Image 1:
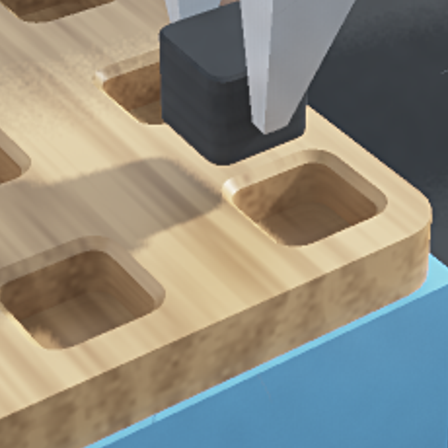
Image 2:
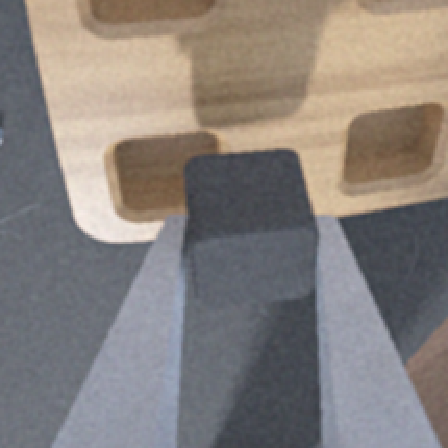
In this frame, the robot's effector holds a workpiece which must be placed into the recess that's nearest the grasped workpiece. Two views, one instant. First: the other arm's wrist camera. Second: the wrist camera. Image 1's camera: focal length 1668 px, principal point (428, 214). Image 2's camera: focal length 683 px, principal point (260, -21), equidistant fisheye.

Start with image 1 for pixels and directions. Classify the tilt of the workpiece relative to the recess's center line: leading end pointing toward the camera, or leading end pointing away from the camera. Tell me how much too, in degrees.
away, 2 degrees
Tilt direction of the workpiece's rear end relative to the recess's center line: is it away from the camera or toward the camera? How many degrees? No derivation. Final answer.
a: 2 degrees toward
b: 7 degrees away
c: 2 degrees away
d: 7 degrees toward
a
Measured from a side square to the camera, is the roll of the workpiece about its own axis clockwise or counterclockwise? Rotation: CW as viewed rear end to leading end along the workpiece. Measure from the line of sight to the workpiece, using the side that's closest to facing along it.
counterclockwise
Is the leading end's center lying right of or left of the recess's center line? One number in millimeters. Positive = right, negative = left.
-14
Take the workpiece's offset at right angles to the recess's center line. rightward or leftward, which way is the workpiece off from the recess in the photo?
leftward
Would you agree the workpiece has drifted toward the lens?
No
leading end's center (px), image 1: (233, 124)
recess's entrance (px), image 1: (304, 195)
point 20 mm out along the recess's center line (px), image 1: (304, 110)
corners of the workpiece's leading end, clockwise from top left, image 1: (158, 115), (247, 83), (308, 134), (218, 169)
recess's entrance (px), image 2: (170, 180)
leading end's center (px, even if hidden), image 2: (242, 189)
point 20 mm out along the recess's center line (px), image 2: (178, 251)
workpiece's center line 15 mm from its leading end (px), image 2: (251, 248)
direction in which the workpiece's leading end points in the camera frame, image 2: [-0.13, -0.48, 0.87]
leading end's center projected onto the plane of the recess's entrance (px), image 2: (233, 149)
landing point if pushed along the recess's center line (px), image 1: (234, 174)
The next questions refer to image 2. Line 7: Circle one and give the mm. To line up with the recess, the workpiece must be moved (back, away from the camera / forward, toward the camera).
Back, away from the camera, 6 mm
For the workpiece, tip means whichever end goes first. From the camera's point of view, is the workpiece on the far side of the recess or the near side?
The near side
